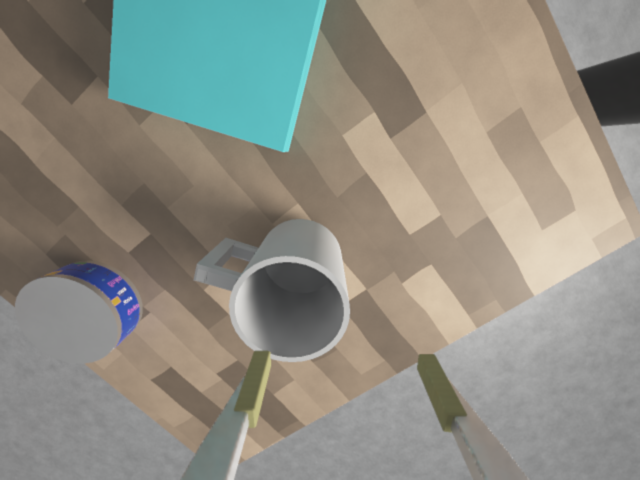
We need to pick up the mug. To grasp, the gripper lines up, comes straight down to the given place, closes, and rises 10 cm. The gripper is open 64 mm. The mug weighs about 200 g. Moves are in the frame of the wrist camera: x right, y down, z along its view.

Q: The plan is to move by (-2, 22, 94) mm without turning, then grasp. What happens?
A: The fingers miss it, and close on air.
